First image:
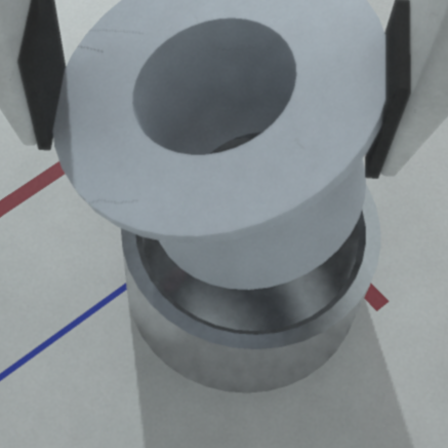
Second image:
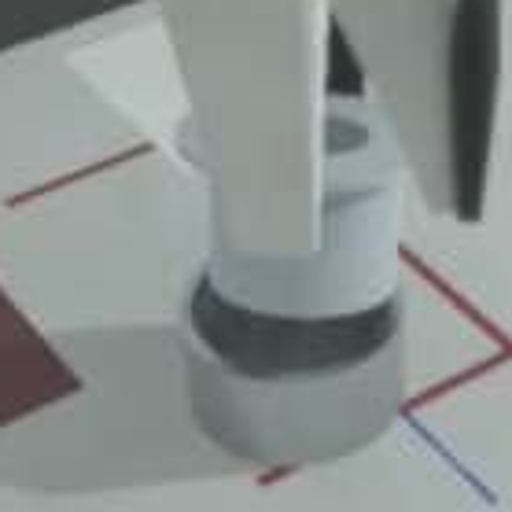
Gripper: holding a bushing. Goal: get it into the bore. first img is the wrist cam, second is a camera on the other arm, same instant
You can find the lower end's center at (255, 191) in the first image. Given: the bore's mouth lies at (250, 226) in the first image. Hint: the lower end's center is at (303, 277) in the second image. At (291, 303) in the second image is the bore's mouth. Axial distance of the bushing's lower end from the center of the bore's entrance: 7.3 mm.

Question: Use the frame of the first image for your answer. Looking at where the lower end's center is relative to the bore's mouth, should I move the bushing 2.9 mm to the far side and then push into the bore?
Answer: No. That move goes the wrong way. Swing the bushing's top 16 degrees right, pivoting on its lower end. Move the bushing 2.9 mm to the near side. Then guide it straight in.

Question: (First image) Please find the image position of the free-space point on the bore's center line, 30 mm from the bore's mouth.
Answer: (265, 130)

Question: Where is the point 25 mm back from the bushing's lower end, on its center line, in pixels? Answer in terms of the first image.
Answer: (219, 102)

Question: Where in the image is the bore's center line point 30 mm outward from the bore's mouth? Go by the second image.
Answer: (281, 181)

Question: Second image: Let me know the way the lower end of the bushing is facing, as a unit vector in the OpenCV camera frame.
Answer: [-0.06, 0.89, 0.46]

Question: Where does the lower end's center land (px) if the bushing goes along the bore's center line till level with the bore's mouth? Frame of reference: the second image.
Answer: (305, 305)

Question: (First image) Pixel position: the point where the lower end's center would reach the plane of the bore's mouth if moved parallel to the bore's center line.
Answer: (252, 212)
